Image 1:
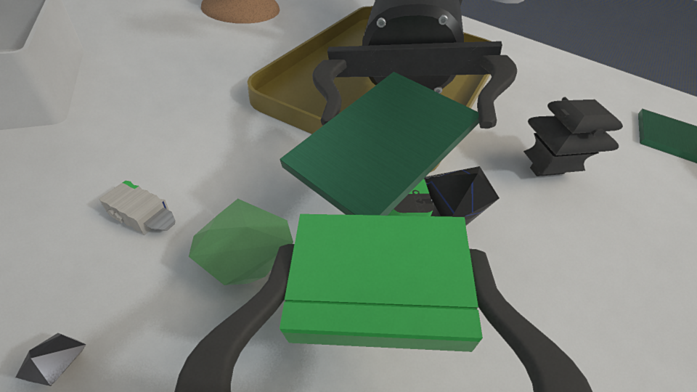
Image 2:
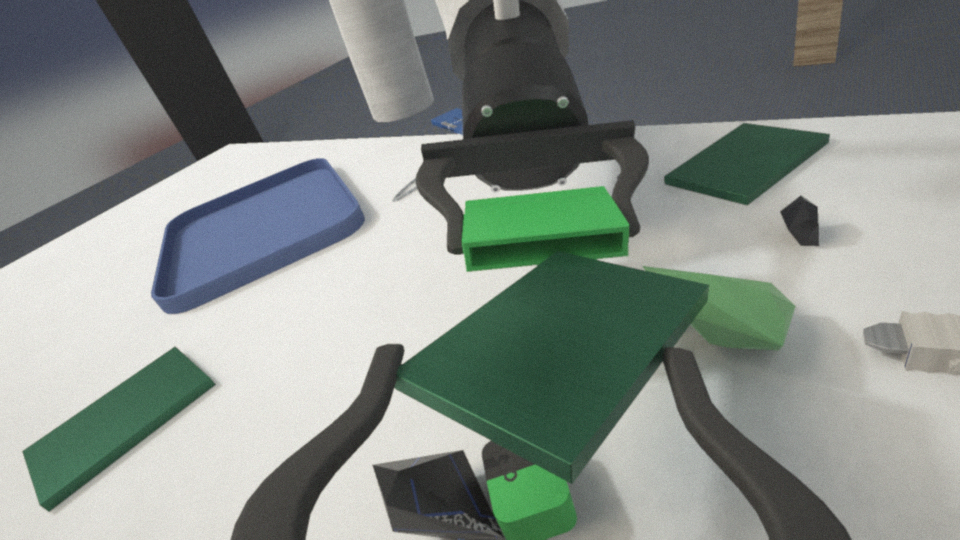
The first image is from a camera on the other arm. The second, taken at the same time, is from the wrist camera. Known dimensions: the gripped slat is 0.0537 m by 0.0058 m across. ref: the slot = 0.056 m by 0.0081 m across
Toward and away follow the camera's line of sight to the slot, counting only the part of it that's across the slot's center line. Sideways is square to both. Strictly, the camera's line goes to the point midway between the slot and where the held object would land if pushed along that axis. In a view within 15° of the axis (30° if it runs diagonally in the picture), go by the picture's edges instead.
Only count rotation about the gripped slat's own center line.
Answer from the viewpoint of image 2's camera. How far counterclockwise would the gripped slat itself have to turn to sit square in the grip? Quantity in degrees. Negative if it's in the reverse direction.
-4
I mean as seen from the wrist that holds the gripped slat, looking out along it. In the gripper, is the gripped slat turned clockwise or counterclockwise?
Counterclockwise
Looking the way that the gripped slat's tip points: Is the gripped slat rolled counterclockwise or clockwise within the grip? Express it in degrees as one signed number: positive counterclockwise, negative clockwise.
+4
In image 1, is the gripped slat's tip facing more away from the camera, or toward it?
Toward
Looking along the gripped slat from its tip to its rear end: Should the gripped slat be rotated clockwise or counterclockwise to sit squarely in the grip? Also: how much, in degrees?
4° counterclockwise
